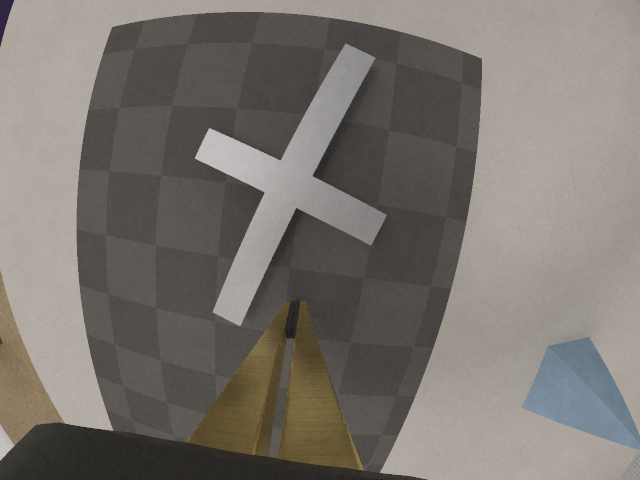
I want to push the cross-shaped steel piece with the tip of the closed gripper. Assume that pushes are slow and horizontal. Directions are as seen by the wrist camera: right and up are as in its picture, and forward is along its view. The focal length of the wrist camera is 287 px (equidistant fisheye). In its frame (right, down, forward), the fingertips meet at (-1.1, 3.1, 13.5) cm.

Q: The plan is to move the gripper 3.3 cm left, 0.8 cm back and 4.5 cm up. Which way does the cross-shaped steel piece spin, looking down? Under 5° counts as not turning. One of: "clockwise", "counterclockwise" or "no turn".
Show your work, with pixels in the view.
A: The push goes from (296, 305) to (223, 210).
In the view, it goes mostly up.
The center of mass is at (289, 184).
The push's line passes left of the center of mass.
Pushing up, left of the center of mass, turns it clockwise.
Answer: clockwise
